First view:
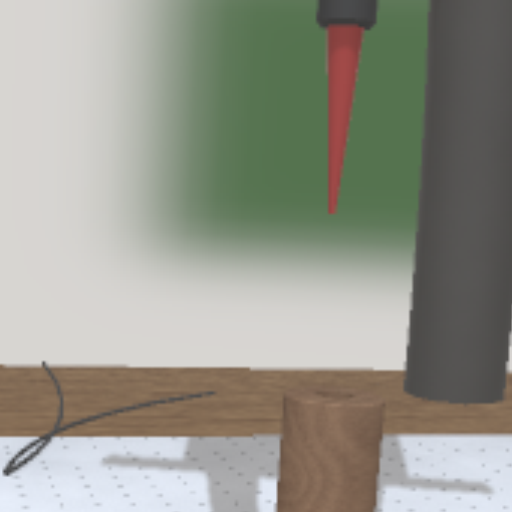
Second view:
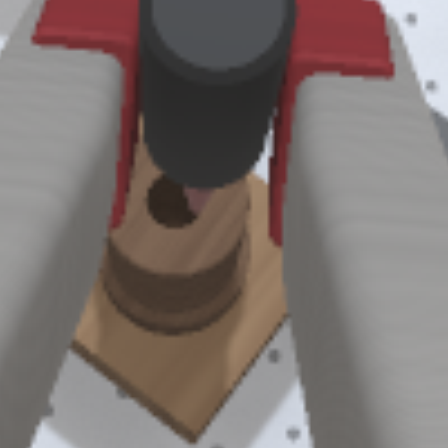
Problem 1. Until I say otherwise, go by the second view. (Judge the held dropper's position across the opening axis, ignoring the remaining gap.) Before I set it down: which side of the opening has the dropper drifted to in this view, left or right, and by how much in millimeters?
Right, 2 millimeters

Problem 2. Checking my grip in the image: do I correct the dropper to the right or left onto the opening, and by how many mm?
Left, 2 mm

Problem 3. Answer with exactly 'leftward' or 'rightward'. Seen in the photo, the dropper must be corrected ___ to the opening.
leftward

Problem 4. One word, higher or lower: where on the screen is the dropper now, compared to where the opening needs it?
lower
